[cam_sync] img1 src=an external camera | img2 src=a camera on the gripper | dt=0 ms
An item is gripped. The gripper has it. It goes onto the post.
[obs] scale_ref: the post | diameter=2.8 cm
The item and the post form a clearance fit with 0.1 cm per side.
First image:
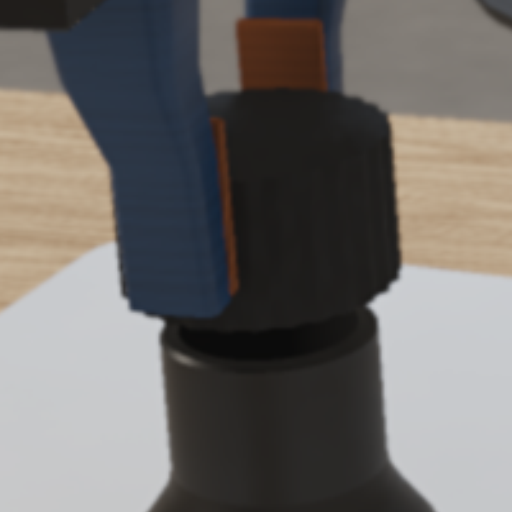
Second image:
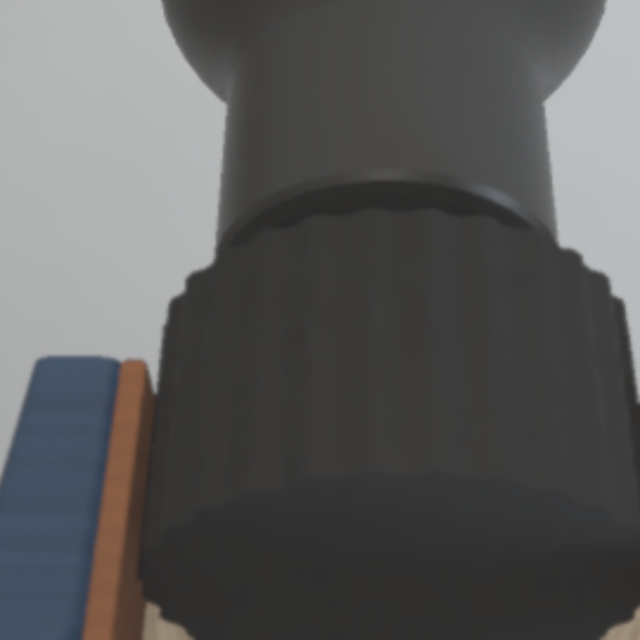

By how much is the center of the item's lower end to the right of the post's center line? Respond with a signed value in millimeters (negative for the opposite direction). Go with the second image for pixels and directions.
1
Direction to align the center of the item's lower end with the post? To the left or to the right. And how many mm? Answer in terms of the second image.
1 mm left
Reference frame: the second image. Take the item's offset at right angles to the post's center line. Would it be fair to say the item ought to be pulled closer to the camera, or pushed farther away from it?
pushed
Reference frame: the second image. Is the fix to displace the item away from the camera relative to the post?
Yes
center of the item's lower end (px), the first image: (260, 276)
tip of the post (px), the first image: (268, 324)
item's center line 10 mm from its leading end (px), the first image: (254, 201)
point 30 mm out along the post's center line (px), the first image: (250, 99)
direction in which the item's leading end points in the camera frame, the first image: [0.08, 0.97, 0.22]
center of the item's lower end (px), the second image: (395, 343)
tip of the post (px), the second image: (387, 279)
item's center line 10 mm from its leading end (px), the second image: (397, 463)
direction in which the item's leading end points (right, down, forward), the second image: [0.00, -0.75, 0.66]
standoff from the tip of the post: 6 mm
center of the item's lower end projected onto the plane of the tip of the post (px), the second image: (394, 274)
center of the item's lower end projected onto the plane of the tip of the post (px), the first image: (264, 322)
